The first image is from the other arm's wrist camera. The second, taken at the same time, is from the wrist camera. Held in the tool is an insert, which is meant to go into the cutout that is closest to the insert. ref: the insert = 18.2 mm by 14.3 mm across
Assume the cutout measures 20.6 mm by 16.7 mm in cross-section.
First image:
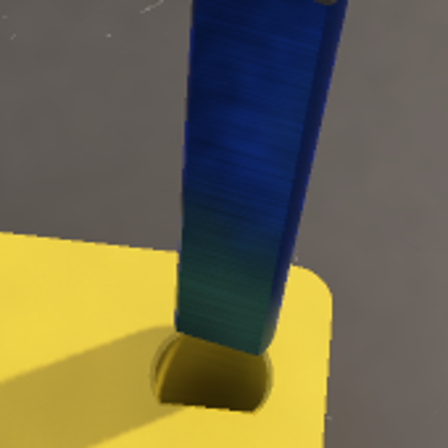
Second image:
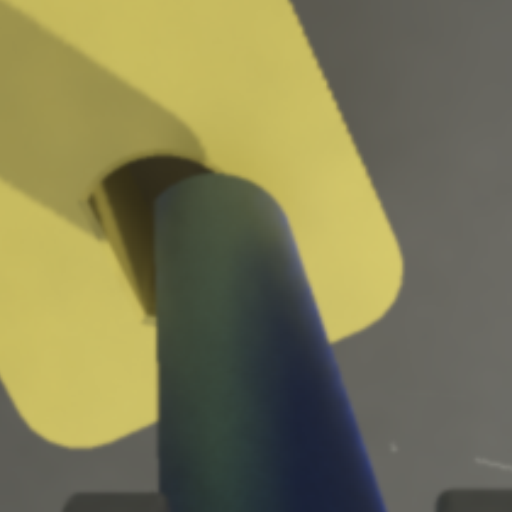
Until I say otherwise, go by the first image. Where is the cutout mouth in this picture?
x=211, y=373

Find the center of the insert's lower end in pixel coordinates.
x=225, y=320

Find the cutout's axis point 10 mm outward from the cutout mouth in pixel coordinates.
x=212, y=346

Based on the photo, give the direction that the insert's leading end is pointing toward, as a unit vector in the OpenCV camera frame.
[-0.11, 0.57, 0.82]

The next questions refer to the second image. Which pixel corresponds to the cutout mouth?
x=163, y=239

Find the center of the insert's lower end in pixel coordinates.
x=215, y=249

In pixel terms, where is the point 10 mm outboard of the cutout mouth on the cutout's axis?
x=159, y=261

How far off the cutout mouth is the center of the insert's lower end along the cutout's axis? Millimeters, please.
8.9 mm

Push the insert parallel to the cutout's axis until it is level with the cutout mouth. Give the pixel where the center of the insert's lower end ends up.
x=216, y=229

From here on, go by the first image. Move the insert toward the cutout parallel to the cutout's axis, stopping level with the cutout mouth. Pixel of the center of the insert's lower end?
x=224, y=345

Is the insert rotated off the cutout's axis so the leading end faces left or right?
left

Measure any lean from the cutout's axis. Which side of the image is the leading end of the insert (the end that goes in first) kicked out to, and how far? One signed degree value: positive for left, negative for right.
3°

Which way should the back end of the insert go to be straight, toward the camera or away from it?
Toward the camera, by 2°.

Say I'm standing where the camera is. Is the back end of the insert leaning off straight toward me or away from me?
Away

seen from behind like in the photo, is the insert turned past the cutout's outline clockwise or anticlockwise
clockwise

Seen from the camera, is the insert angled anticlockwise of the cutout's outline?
No

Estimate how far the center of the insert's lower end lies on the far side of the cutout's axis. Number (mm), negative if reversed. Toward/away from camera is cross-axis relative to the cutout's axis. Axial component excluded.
6.0

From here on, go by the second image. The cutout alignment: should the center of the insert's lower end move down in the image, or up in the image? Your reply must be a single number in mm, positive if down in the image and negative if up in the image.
1.0

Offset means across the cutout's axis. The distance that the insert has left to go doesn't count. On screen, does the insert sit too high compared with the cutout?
Yes
